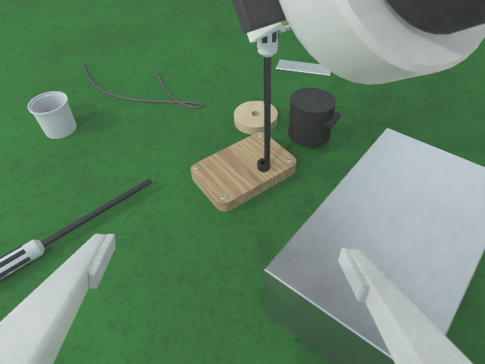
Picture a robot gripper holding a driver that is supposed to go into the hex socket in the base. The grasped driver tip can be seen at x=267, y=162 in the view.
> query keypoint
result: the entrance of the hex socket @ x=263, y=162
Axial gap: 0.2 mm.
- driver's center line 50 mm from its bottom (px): x=267, y=104
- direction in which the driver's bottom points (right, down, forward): [0.04, 0.72, 0.70]
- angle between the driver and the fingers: 56°
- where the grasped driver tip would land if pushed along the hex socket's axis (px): x=267, y=162
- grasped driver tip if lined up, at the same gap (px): x=263, y=162
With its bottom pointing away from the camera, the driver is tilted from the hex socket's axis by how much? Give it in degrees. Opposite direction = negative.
-3
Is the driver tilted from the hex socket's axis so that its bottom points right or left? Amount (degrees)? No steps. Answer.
right, 1°
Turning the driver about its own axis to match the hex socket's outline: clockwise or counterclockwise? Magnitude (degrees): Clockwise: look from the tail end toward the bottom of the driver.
Unclear from this view: probably between 45° clockwise and 11° counterclockwise. A closer look or another angle would help.
